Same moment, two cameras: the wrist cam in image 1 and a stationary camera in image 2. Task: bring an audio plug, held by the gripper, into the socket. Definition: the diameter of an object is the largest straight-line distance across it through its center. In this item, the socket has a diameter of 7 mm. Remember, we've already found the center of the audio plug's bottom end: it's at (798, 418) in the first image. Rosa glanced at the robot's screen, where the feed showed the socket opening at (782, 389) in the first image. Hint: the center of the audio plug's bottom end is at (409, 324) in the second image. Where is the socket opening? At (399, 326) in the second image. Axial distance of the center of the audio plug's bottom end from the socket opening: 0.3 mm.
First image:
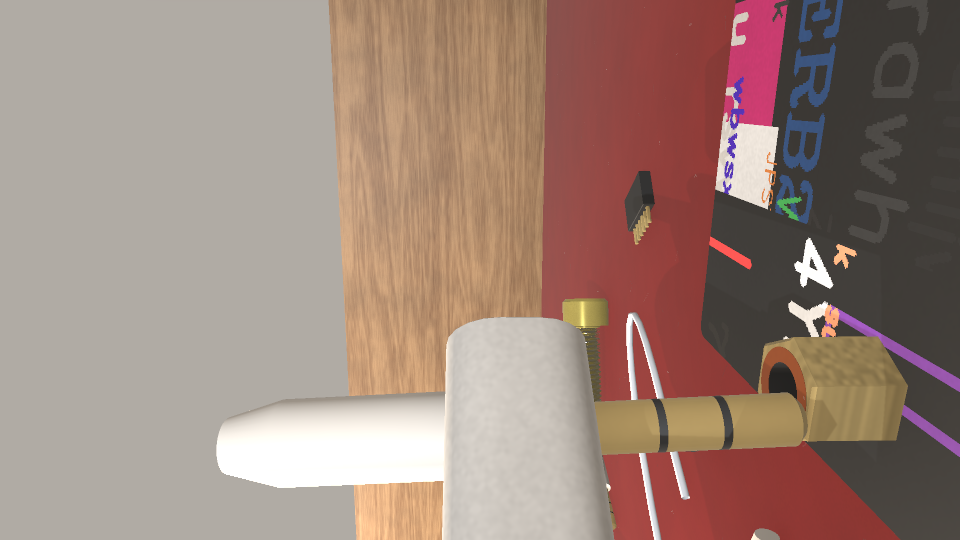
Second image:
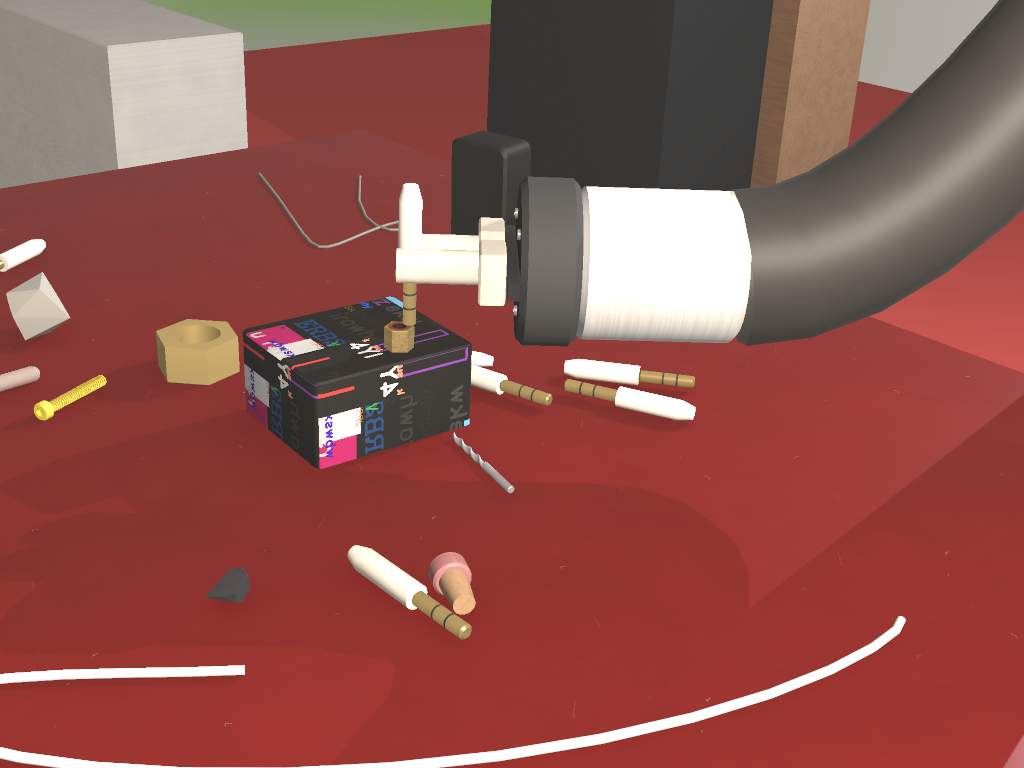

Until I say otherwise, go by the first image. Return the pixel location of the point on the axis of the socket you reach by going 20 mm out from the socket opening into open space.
(627, 391)
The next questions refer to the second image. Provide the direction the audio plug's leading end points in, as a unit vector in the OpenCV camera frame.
[-0.05, 0.87, 0.50]
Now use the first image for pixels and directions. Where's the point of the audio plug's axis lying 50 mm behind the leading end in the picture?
(390, 437)
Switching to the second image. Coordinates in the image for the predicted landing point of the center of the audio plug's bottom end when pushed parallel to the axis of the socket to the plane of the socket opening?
(409, 325)
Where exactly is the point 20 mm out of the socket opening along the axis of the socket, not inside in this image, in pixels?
(399, 287)
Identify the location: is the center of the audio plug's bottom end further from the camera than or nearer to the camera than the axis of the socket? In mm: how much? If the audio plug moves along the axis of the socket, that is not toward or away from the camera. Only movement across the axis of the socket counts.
further, 1.4 mm
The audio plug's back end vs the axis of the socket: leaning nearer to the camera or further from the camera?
nearer
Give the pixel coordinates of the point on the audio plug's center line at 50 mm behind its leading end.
(410, 227)
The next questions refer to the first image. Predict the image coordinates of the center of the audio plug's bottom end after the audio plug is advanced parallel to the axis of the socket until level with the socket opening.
(801, 418)
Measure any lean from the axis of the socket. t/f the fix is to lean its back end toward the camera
true
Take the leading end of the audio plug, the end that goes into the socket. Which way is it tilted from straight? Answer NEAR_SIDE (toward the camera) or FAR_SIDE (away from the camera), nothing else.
NEAR_SIDE
